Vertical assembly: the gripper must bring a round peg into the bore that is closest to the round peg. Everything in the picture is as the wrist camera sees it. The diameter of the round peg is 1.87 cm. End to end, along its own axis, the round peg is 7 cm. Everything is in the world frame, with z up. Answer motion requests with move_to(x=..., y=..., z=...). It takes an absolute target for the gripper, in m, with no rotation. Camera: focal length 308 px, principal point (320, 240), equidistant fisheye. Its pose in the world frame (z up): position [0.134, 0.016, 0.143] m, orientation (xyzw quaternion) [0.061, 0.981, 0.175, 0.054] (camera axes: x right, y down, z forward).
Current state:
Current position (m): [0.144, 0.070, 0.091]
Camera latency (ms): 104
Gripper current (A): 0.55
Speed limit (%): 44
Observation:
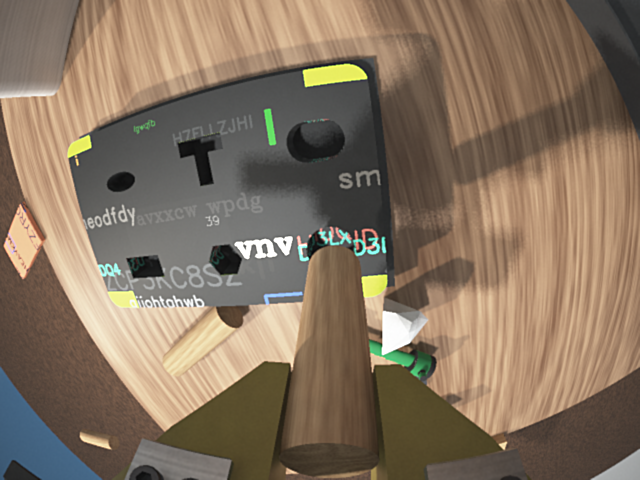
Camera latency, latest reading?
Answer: 104 ms
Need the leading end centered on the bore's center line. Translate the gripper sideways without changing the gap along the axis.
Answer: move_to(x=0.146, y=0.070, z=0.091)
